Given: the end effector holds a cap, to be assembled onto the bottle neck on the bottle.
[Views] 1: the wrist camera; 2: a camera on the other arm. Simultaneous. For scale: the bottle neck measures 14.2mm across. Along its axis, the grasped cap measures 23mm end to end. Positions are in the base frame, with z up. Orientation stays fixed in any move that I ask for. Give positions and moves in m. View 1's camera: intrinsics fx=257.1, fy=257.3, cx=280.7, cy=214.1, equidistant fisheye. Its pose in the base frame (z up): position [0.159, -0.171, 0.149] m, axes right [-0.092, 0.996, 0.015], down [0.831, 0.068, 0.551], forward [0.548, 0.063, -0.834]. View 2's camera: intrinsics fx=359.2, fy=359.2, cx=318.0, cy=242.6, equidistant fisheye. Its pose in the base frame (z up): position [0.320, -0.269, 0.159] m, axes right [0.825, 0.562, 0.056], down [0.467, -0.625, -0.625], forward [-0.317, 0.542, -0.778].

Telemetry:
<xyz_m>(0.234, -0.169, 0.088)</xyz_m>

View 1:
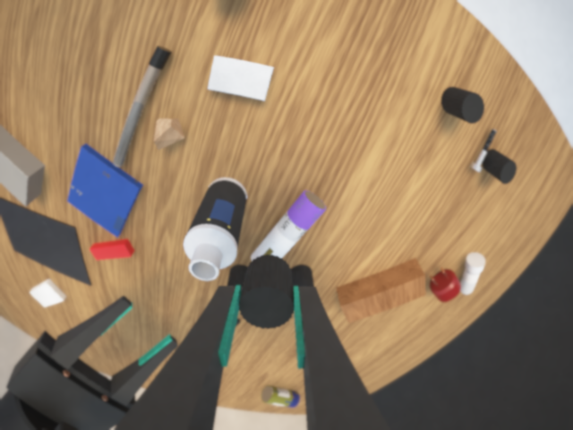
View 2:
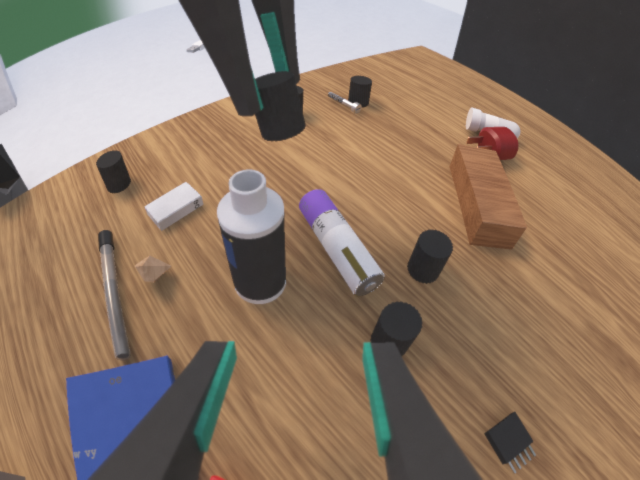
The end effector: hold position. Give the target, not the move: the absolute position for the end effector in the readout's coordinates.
(0.234, -0.169, 0.088)
